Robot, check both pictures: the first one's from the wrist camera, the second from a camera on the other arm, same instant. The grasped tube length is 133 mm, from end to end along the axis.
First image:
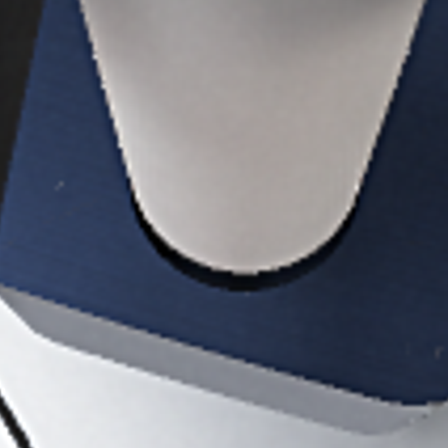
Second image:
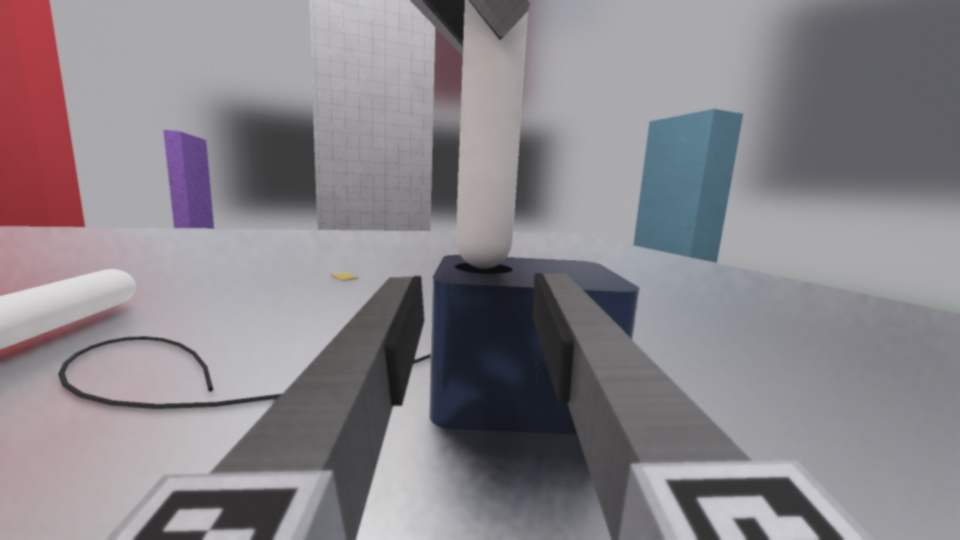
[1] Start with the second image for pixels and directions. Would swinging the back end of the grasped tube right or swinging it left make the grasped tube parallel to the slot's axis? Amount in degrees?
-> 0°

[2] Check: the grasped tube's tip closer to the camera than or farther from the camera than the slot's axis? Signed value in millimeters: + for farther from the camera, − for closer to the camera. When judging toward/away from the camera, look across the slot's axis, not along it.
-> -0.1

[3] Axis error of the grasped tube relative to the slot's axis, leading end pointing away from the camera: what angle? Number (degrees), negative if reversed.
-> 0
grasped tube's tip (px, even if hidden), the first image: [245, 180]
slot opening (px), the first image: [245, 178]
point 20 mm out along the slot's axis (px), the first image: [246, 138]
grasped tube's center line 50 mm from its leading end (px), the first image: [248, 61]
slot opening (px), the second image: [483, 267]
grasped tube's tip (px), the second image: [482, 267]
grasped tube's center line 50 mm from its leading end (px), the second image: [488, 153]
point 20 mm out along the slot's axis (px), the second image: [485, 223]
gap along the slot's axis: 0.2 mm
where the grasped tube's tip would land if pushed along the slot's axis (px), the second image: [482, 267]
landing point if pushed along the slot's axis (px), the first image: [245, 181]

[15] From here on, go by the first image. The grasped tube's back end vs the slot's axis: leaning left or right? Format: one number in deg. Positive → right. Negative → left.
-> 0
